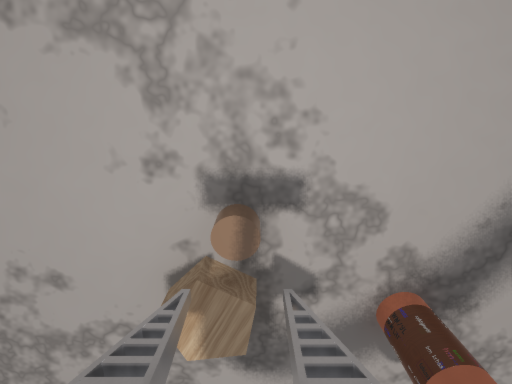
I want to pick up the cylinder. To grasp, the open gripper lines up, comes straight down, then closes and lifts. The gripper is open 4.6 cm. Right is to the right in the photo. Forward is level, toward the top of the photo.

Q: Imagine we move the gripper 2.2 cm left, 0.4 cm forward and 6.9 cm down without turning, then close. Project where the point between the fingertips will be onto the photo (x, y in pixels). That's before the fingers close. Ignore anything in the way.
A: (213, 227)

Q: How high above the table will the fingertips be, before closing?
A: 0.7 cm

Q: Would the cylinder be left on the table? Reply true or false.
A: true

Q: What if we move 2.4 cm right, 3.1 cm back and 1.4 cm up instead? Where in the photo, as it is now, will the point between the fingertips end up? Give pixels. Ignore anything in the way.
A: (286, 368)

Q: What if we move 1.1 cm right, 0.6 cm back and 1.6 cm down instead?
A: (259, 284)

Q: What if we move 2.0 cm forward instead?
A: (236, 259)
